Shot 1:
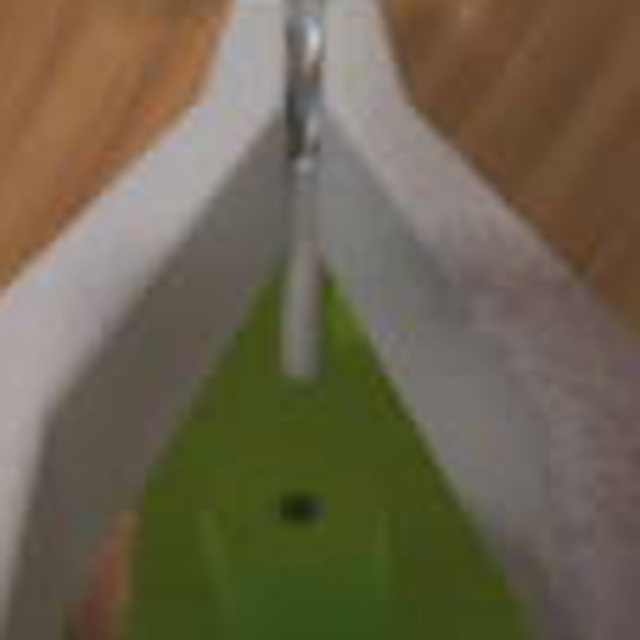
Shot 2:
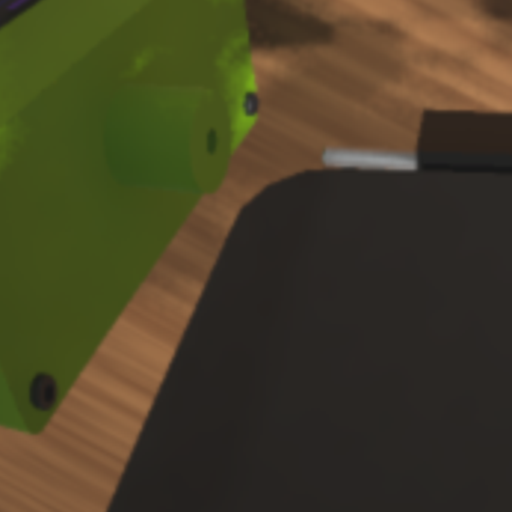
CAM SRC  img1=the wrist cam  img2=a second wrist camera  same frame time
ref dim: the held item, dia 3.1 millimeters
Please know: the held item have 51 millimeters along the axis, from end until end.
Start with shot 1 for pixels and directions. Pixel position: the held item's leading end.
(299,371)

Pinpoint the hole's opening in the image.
(298,508)

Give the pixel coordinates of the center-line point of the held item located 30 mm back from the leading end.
(304,75)

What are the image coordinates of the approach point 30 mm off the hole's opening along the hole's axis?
(280,273)

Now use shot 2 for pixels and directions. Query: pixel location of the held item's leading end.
(324,155)

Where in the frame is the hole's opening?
(211,141)

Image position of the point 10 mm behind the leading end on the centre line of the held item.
(390,158)

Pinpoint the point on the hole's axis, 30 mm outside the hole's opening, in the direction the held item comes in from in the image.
(399,152)

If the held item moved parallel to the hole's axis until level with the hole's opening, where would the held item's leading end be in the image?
(212,147)

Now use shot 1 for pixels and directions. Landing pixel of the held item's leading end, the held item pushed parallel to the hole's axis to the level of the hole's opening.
(309,508)

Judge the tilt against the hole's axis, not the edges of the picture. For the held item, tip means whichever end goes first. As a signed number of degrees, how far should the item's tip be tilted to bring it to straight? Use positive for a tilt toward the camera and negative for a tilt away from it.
-5°

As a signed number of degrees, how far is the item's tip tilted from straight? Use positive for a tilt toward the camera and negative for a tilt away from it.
+5°

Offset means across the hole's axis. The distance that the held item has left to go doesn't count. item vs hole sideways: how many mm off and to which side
1.0 mm, right
